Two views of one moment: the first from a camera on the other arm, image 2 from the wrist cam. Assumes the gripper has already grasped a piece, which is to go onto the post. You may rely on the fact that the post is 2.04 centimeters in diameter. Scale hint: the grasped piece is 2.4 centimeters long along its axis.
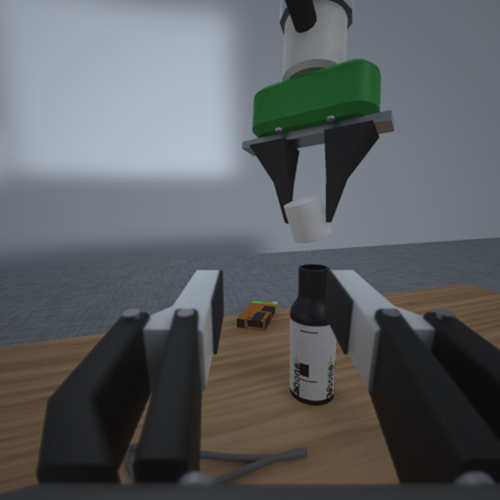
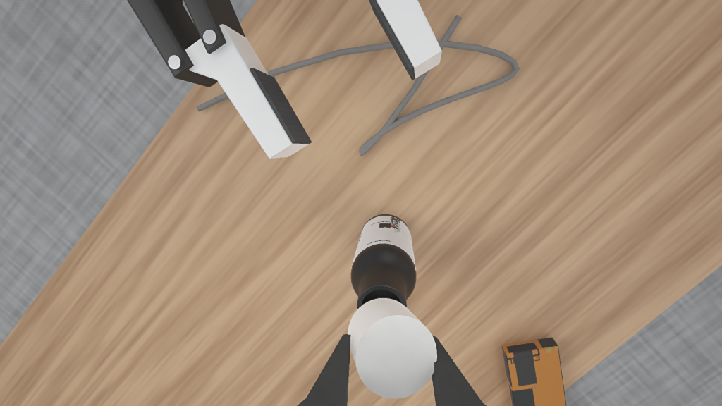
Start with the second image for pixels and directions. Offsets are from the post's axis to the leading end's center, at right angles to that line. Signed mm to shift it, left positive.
0.7 mm

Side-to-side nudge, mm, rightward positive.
-0.7 mm

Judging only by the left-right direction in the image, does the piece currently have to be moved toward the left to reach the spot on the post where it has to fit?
Yes

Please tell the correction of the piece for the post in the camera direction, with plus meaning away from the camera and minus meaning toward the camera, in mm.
+1.7 mm

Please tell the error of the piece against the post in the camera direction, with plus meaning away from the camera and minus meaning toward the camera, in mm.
-1.7 mm

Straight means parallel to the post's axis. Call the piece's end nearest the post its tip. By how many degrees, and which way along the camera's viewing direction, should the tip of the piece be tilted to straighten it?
15° toward the camera

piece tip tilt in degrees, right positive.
-11
